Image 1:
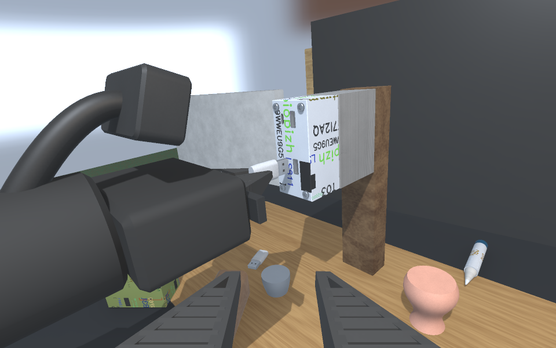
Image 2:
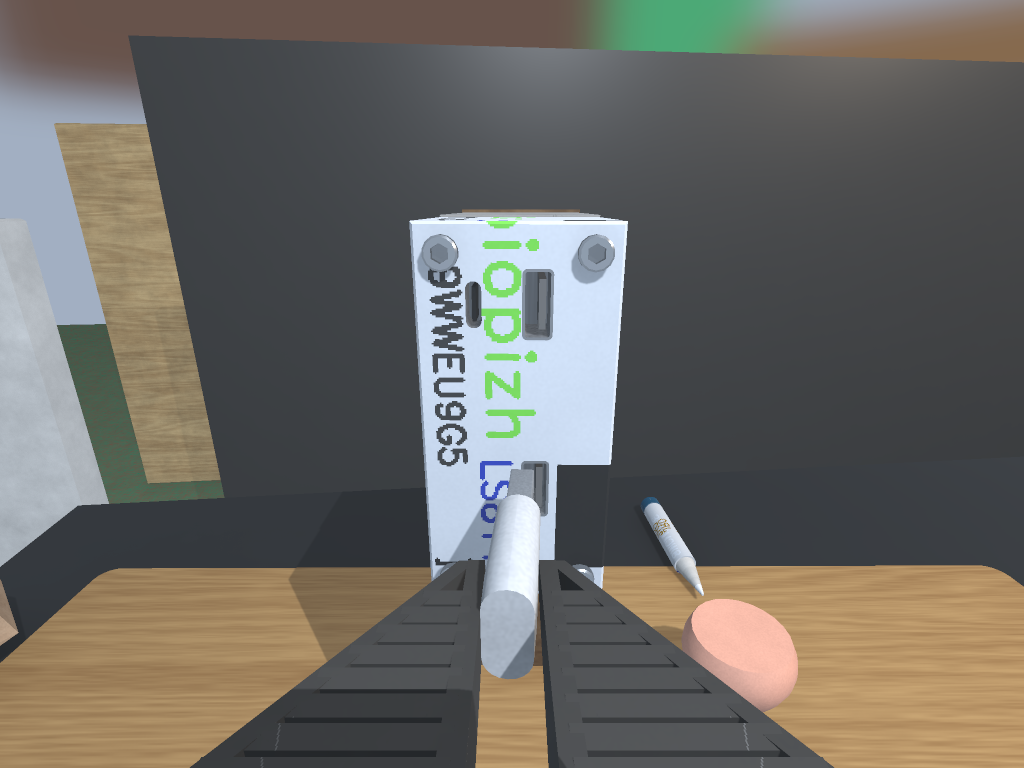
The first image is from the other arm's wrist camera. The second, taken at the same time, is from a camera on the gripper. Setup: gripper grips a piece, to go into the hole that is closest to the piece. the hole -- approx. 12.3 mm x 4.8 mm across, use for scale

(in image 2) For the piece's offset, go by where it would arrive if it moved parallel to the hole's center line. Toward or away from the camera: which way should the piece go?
Away from the camera

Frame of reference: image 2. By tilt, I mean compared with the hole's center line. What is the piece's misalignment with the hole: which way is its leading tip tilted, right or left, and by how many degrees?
Right, 3.1 degrees

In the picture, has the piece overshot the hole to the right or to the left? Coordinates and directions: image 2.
It has overshot to the left.

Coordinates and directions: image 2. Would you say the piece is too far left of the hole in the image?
Yes

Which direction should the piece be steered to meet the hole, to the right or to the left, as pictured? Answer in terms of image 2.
It should be steered to the right.
